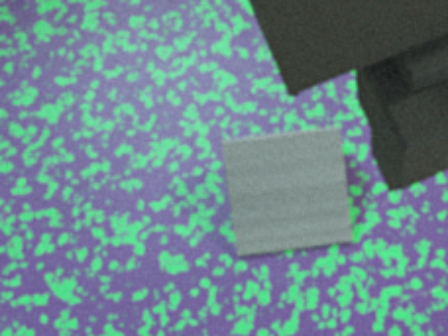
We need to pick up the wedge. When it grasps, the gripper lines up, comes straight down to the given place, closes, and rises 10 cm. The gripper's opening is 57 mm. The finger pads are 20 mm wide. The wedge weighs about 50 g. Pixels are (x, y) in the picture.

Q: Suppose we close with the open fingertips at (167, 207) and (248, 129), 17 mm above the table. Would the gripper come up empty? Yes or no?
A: Yes
